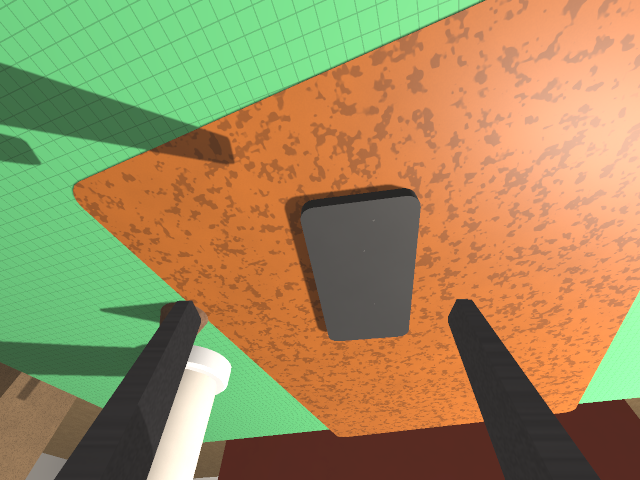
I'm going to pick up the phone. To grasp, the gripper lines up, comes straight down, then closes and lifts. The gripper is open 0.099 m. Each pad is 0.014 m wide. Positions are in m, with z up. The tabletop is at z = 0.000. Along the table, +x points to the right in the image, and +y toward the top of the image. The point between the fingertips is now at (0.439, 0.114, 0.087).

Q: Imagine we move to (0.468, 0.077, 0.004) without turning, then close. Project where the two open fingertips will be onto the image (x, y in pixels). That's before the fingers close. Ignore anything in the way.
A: (292, 242) and (434, 241)

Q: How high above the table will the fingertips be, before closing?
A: 0.004 m

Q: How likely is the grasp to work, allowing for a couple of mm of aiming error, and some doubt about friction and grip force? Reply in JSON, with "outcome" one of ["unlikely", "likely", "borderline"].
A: {"outcome": "likely"}
